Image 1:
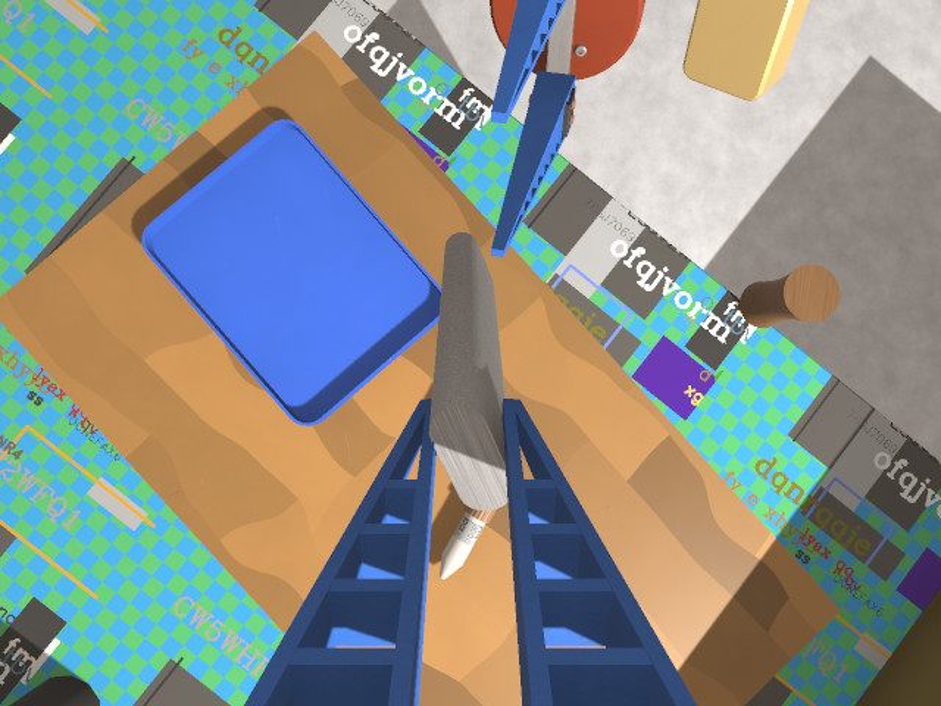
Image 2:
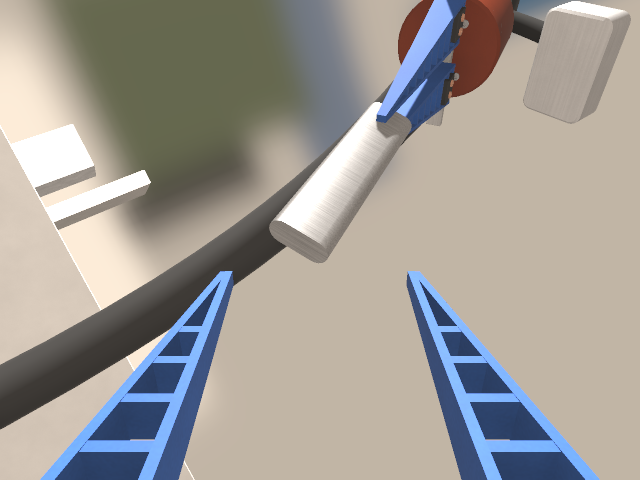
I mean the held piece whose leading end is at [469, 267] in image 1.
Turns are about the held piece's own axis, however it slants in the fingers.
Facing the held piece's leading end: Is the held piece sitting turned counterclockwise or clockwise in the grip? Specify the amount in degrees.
Clockwise, 21°

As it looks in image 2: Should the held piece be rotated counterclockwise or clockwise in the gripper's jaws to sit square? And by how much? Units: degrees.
Counterclockwise, 21°

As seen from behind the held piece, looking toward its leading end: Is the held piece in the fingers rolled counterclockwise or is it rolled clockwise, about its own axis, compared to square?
Counterclockwise

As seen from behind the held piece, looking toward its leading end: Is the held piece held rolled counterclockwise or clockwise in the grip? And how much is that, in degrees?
Counterclockwise, 21°
